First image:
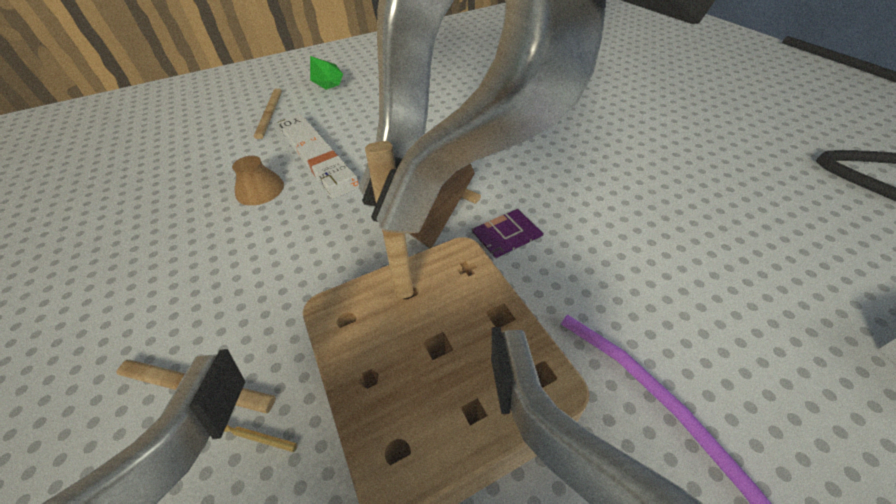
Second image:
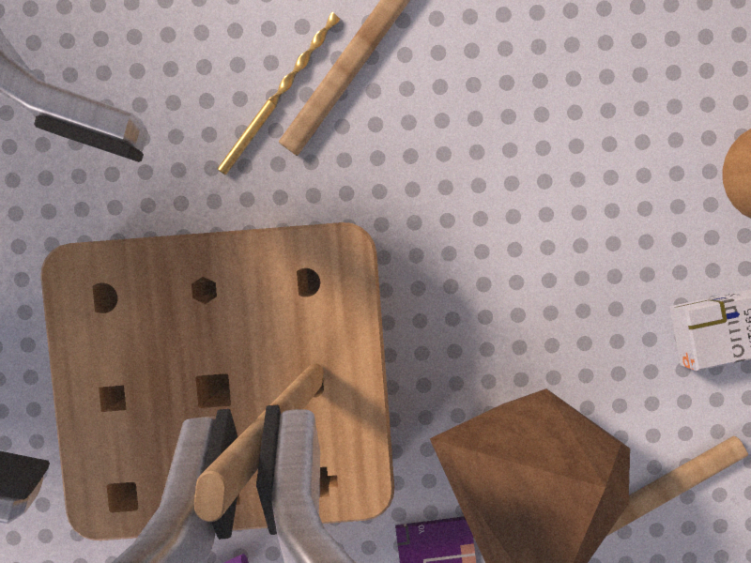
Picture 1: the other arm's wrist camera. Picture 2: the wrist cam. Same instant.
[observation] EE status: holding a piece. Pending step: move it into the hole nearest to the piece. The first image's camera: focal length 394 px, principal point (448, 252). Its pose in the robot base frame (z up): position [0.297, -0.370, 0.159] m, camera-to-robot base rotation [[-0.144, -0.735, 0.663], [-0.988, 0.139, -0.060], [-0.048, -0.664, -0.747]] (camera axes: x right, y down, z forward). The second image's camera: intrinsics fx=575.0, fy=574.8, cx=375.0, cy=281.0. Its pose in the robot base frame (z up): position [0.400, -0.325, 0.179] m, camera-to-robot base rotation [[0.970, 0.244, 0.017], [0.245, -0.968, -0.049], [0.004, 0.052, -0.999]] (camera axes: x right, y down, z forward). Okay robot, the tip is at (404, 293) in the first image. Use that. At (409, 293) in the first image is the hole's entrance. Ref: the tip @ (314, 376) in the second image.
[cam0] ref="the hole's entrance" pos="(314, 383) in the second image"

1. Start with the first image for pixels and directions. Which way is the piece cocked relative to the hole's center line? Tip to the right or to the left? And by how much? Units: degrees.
Left, 1.3 deg
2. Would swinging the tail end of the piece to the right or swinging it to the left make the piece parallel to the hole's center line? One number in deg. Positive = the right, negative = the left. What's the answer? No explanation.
-1.3
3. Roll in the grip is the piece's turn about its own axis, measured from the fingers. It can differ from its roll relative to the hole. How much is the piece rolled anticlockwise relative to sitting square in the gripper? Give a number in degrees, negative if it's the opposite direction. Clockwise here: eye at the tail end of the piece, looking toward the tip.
-11.6
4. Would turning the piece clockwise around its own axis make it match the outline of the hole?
No
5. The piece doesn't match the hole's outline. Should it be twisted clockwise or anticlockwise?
anticlockwise
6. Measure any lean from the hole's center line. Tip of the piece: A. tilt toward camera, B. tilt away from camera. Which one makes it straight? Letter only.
A
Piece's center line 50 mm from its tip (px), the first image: (389, 209)
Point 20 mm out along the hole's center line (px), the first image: (403, 261)
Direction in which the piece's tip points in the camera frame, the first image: [0.00, 0.60, 0.80]
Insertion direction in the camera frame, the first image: [0.05, 0.66, 0.75]
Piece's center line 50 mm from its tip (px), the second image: (260, 439)
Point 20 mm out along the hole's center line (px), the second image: (305, 403)
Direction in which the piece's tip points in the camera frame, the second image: [0.09, -0.06, 0.99]
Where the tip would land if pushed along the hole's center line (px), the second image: (315, 376)
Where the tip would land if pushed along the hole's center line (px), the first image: (404, 294)
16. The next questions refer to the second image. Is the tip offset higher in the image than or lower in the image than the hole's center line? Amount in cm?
Higher, 0.19 cm
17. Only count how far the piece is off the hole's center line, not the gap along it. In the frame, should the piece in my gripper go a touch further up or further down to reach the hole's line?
down
